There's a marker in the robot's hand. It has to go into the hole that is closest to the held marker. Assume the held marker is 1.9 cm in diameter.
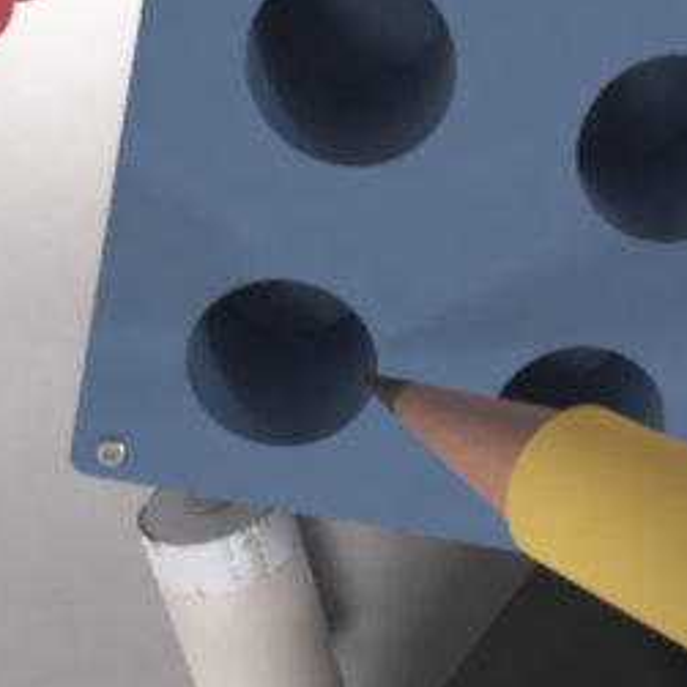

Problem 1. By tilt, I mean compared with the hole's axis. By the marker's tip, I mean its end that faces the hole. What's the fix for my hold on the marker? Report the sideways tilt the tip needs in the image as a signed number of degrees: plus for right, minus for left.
32°

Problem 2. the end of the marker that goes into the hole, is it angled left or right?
left

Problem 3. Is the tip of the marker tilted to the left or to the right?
The tip is tilted to the left.

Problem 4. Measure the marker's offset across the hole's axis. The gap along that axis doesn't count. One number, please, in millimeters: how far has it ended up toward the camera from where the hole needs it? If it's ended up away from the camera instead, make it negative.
+2.6 mm

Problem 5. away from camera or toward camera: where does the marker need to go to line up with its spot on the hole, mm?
away from camera, 2.6 mm

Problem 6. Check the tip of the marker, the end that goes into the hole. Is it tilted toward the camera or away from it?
Away from it

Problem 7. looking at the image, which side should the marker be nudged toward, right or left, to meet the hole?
left

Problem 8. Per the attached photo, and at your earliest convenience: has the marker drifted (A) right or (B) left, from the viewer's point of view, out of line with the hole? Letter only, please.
A

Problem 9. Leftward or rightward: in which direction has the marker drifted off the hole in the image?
Rightward
